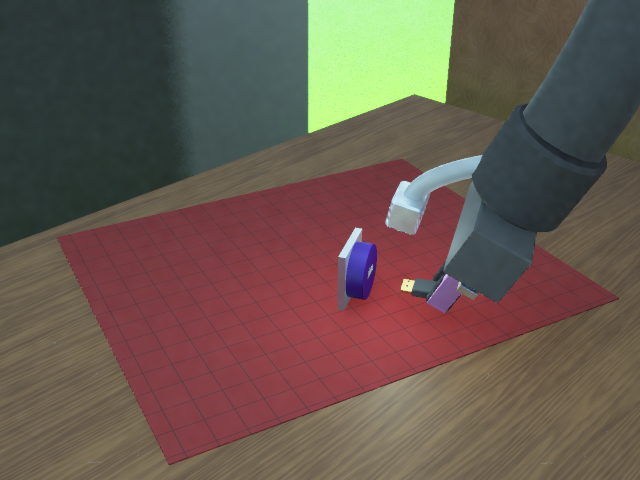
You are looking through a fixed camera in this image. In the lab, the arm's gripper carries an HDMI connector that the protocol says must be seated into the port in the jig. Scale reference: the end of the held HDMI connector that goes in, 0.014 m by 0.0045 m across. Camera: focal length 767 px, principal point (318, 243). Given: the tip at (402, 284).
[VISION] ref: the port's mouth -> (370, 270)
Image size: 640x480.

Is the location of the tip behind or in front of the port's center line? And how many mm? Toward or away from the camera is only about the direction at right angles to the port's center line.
Hard to tell from this view: probably between 17 mm in front and 1 mm behind. I'd look again from closer, or from another side.
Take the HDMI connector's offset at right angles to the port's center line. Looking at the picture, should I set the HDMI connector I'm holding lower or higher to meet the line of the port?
higher
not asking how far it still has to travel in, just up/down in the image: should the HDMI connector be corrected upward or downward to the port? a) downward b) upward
b
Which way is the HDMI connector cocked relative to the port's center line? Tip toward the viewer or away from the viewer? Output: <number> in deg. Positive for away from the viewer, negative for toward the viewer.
0
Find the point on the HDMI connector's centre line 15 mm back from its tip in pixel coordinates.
(421, 288)
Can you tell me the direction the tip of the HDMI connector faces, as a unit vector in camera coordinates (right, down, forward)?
[-0.95, -0.16, 0.27]
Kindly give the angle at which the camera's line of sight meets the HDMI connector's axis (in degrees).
81
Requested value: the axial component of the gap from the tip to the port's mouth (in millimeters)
28
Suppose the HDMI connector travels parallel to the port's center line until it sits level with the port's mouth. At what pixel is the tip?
(367, 278)
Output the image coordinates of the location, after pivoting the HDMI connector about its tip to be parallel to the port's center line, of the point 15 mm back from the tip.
(421, 288)
